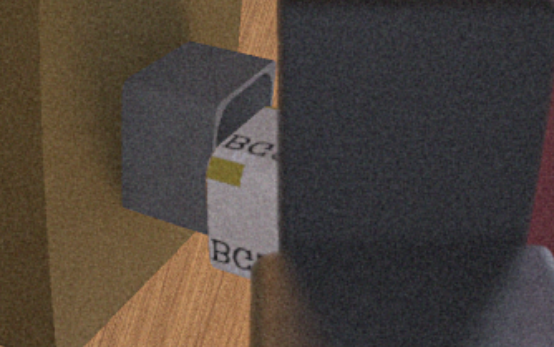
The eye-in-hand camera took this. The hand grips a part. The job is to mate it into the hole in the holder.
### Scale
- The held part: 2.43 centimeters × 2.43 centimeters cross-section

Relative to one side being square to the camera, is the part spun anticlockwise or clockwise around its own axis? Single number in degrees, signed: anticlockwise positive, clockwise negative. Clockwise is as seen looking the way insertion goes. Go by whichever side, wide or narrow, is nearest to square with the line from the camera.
34.9
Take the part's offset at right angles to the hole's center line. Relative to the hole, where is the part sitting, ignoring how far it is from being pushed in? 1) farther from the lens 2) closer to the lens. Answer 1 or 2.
2
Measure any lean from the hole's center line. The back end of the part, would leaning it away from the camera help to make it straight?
Yes
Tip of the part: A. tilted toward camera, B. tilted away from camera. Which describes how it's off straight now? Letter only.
B
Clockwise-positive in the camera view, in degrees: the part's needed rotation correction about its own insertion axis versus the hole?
3.3°
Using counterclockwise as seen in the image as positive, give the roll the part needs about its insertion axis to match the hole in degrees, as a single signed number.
-3.3
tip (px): [240, 185]
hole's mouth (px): [243, 145]
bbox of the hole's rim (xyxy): [210, 65, 274, 231]
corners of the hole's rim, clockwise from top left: [218, 109], [274, 65], [263, 175], [210, 231]
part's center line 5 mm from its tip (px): [265, 192]
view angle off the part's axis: 65.5°
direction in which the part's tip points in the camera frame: [-0.90, -0.20, 0.38]
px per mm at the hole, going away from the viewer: 1.6
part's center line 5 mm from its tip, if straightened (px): [266, 193]
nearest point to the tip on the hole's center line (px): [292, 159]
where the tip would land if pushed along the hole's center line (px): [184, 168]
